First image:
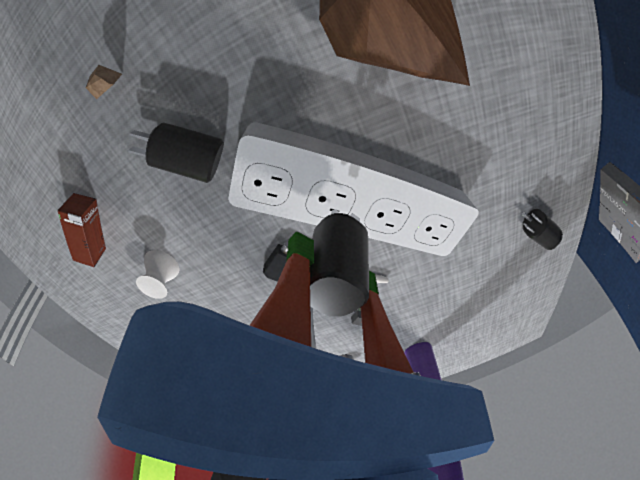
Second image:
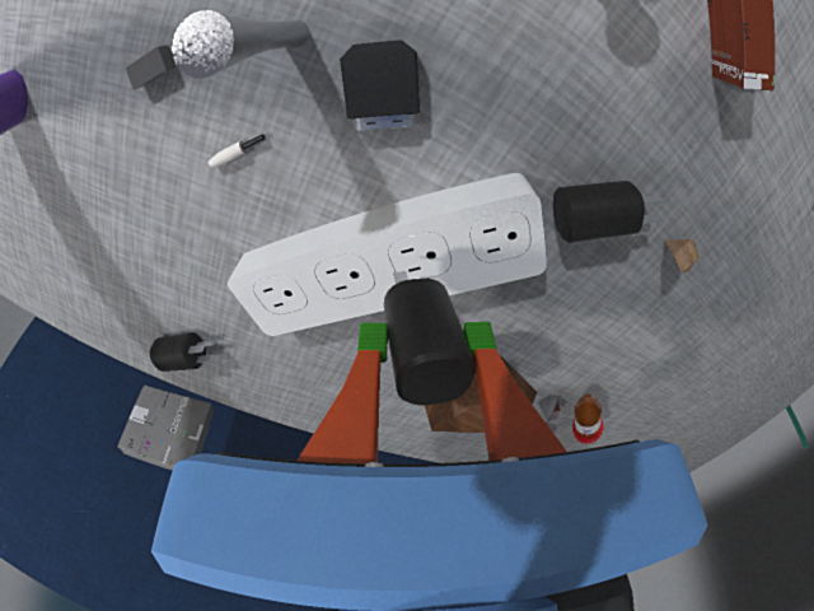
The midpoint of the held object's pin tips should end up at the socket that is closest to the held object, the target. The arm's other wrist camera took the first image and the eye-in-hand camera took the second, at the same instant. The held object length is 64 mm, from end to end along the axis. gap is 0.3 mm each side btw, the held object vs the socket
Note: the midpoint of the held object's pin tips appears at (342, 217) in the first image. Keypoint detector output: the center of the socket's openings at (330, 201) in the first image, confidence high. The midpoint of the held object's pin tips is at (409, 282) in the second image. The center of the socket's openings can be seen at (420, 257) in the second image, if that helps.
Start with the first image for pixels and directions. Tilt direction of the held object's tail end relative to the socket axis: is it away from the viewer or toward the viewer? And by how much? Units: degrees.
Toward, 3°
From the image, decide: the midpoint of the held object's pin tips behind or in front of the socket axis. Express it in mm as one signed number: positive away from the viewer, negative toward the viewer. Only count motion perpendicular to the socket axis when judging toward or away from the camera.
2.2
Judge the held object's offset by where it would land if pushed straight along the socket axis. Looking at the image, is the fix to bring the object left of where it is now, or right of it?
The fix is to bring it left.
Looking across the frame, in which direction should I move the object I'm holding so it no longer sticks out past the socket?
To the left.
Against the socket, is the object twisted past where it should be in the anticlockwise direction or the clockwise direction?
clockwise
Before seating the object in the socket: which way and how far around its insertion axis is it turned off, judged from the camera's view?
clockwise 18°
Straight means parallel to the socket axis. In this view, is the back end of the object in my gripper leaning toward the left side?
Yes
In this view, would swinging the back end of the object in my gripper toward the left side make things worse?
Yes
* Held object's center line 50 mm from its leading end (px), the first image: (336, 276)
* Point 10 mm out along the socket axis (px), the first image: (331, 209)
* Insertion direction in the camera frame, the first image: [-0.05, -0.65, 0.76]
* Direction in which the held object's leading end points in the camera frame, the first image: [0.12, -0.63, 0.77]
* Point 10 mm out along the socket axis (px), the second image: (420, 269)
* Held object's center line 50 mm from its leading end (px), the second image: (429, 355)
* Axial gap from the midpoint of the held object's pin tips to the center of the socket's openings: 17.2 mm
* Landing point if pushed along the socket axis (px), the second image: (409, 261)
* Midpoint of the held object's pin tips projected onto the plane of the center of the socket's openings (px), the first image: (339, 202)
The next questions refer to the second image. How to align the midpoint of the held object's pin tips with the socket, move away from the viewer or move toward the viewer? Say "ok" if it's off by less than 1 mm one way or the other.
Toward
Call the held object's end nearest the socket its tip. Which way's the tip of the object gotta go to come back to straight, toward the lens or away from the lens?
Toward
